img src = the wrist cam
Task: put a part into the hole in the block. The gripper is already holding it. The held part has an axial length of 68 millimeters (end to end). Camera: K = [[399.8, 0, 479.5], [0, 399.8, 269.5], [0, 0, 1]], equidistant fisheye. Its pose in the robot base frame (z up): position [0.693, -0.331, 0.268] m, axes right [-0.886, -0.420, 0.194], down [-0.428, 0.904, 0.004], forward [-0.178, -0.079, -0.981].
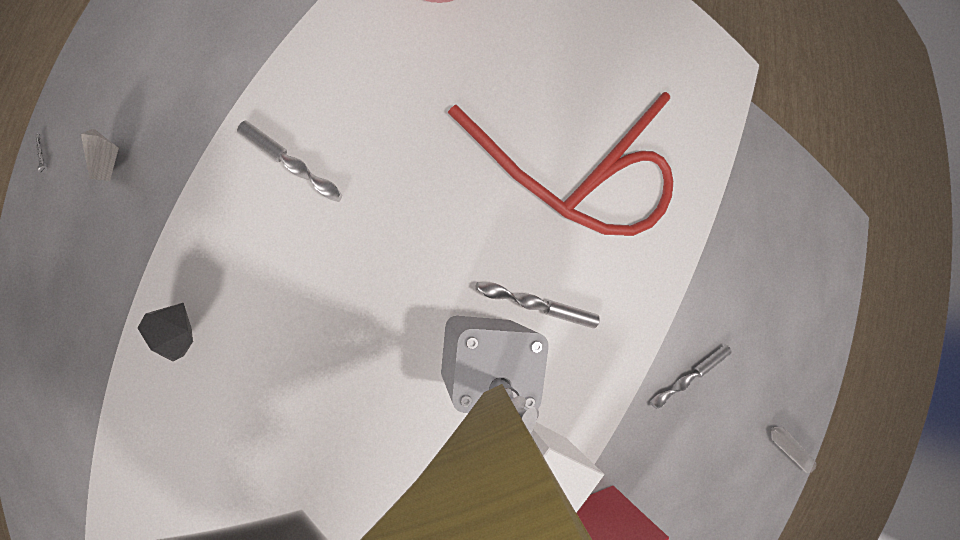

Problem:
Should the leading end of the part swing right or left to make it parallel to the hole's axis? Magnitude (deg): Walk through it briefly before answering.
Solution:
Leading end at (499, 389)
50 mm back along its center line: (516, 410)
If it were straight, that would be at (541, 438)
The difference has a component of 24.3 px left
At about 3.41 px/mm, that's 24.3 / 3.41 = 7.1 mm
Its rear end leans asin(7.1 / 50) = 8° that way, so its leading end points right
So: 8 degrees left

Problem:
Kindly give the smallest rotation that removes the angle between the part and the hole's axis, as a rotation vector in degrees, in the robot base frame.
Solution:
[-6, -12, 0]

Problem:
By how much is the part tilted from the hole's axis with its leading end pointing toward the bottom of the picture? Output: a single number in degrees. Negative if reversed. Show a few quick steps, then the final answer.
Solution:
Leading end at (499, 389)
50 mm back along its center line: (516, 410)
If it were straight, that would be at (541, 438)
The difference has a component of 29.5 px toward the top of the picture
At about 3.23 px/mm, that's 29.5 / 3.23 = 9.1 mm
Its rear end leans asin(9.1 / 50) = 10° that way, so its leading end points toward the bottom of the picture
So: 10

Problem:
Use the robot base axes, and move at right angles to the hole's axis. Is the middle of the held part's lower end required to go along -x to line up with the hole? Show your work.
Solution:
Move right ≈ 0.9 mm, along [-0.90, -0.43, 0.00]
Move toward the bottom of the picture ≈ 0.0 mm, along [-0.43, 0.90, 0.00]
x: 0.9 × -0.9 + 0.0 × -0.43 = -0.8 mm
So: yes

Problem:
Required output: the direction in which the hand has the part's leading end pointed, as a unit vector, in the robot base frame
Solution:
[-0.21, 0.10, -0.97]
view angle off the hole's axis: 22 degrees
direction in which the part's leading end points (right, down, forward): [-0.05, 0.18, 0.98]
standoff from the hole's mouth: 0.9 mm
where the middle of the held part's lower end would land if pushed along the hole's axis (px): (498, 388)
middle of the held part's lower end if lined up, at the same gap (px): (501, 389)
